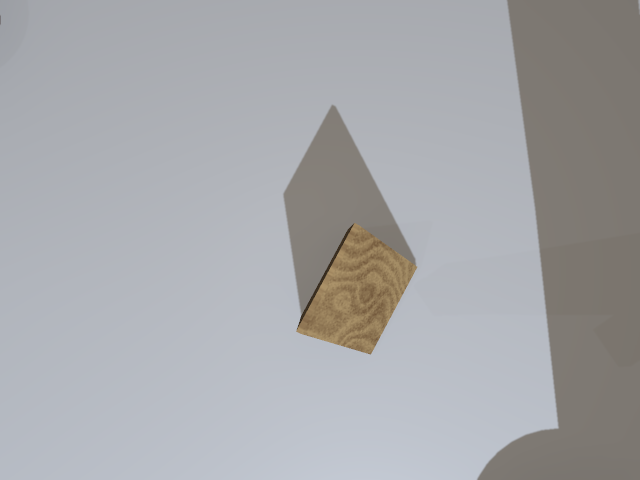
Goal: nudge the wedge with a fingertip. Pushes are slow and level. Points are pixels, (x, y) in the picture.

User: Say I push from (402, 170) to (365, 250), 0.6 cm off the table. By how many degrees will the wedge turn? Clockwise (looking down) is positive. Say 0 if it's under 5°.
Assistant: 0
